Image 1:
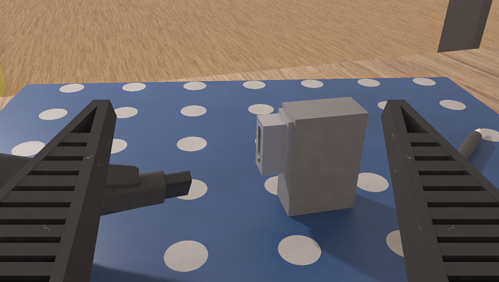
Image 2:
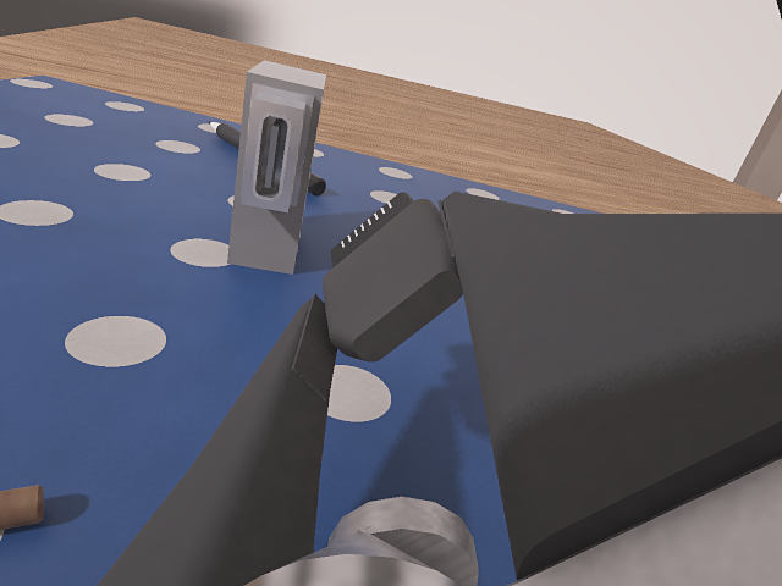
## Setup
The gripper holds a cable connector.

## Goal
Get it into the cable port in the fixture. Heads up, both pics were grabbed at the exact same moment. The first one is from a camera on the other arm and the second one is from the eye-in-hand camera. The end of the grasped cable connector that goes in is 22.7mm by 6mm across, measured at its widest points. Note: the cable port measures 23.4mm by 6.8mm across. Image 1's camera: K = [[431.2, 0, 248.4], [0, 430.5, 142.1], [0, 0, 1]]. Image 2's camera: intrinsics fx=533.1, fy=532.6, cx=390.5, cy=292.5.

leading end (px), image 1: [188, 183]
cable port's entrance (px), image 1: [259, 145]
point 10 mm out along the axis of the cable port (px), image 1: [241, 147]
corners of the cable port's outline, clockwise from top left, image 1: [258, 123], [261, 129], [260, 166], [257, 160]
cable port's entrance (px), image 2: [271, 158]
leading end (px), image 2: [373, 230]
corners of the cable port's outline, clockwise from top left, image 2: [264, 114], [288, 119], [277, 199], [254, 194]
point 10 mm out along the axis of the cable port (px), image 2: [266, 167]
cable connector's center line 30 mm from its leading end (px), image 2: [398, 293]
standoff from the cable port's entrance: 42.2 mm
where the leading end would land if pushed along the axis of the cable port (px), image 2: [365, 178]
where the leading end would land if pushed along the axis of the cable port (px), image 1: [273, 172]
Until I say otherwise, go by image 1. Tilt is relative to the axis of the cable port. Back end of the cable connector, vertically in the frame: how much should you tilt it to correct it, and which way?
2.8°, up
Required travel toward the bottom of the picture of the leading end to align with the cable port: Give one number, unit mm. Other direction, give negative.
-15.1
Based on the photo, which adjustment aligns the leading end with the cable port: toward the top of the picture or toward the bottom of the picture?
up
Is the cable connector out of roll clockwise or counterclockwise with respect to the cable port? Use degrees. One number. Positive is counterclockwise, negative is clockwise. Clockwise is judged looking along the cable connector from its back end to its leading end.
-38.2
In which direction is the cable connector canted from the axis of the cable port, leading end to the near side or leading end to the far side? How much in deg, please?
far side, 4.9°
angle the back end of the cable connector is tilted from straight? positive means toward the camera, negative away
+4.9°
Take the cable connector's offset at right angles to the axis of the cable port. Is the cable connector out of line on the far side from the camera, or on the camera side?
On the camera side, 23.4 mm.
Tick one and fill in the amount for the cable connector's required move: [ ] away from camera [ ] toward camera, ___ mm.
Away from camera, 23.4 mm
